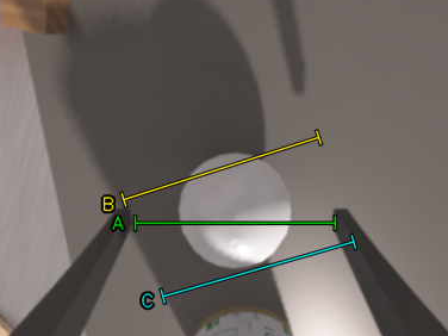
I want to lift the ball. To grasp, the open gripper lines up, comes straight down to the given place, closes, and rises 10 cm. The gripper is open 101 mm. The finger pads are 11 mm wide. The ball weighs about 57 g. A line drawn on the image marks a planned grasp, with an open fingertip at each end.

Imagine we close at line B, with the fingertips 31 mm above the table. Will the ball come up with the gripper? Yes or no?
No
